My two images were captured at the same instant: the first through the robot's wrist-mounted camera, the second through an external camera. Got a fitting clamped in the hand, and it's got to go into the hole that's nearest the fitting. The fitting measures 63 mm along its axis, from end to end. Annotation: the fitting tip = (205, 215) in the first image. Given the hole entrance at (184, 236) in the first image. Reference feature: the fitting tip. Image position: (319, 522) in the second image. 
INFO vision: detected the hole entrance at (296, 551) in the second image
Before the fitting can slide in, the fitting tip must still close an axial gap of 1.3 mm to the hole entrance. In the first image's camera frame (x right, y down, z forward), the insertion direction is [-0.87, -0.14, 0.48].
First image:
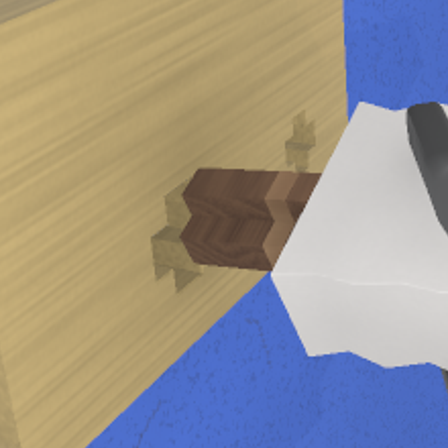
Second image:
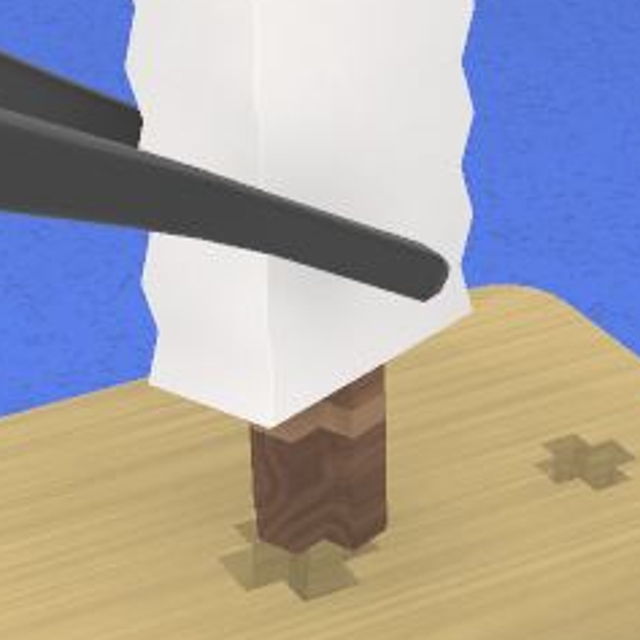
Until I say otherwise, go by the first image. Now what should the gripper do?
Swing the fitting's rear end 5° toward the bottom of the picture and 3° further from the camera, pivoting on its tip. Twist it 21° clockwise, as seen from its rear end. Shift the fitting 3.2 mm toward the bottom of the picture and 2.1 mm nearer to the camera. Then slide it straight in.

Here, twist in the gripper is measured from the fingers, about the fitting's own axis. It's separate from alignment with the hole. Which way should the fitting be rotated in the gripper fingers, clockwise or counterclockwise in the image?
Clockwise

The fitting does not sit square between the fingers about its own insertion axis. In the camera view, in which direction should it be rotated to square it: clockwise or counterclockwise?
Clockwise
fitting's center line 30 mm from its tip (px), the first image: (422, 231)
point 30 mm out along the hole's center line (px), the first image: (402, 277)
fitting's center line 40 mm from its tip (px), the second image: (306, 127)
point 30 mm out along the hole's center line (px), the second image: (301, 275)
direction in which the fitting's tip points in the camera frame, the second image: [0.06, 0.87, 0.49]
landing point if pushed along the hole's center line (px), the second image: (319, 532)
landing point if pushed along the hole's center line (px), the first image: (197, 213)

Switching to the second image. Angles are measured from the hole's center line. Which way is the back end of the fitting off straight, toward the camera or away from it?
Away from the camera, by 5°.
